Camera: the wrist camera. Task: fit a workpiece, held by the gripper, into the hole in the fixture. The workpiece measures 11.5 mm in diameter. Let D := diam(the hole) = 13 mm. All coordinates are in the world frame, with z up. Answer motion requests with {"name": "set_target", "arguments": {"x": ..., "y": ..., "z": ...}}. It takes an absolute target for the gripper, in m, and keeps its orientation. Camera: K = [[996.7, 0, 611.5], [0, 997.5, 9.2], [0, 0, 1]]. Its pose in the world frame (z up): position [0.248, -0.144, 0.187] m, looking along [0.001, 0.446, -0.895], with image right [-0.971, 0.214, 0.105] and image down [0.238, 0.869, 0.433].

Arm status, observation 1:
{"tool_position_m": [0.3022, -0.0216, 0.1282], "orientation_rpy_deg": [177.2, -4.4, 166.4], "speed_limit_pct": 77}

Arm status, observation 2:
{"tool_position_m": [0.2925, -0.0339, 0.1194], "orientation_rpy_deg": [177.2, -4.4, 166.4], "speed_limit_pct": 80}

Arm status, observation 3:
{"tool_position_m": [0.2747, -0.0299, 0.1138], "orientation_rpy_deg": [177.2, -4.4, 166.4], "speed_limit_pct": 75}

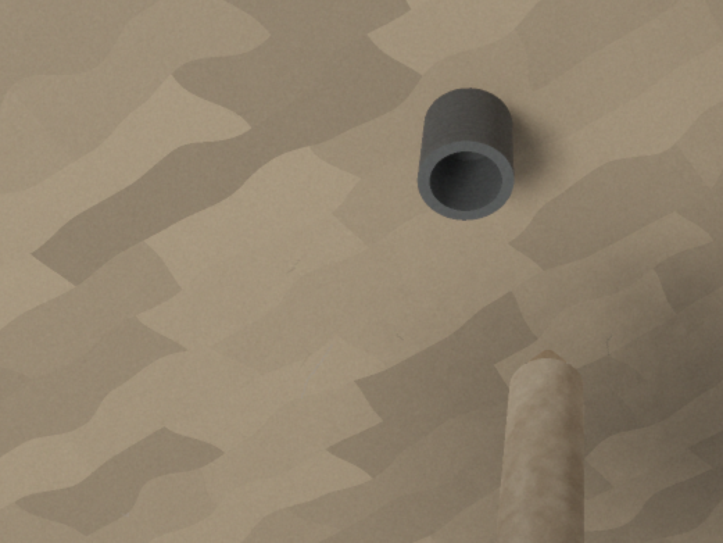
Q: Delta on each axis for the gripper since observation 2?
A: [-0.0178, 0.0040, -0.0056]
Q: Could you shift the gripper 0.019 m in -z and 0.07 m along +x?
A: {"name": "set_target", "arguments": {"x": 0.3447, "y": -0.0299, "z": 0.0948}}
